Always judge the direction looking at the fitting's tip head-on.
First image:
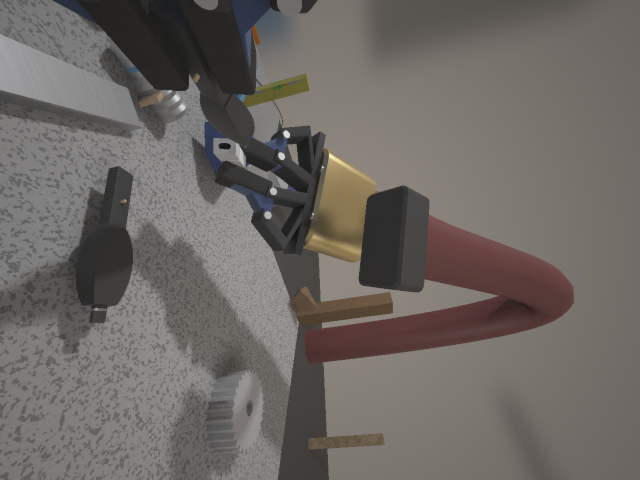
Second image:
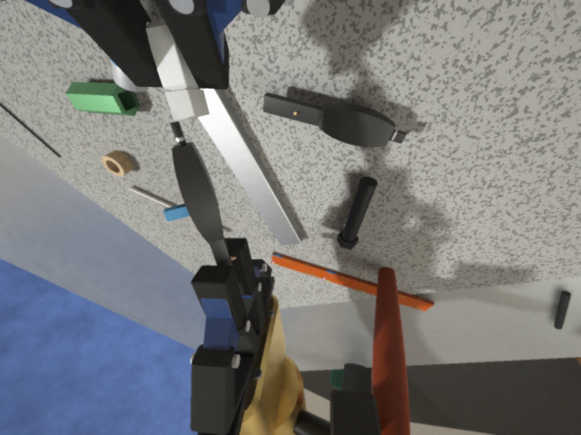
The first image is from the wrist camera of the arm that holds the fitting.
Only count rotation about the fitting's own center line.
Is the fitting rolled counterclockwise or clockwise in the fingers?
counterclockwise
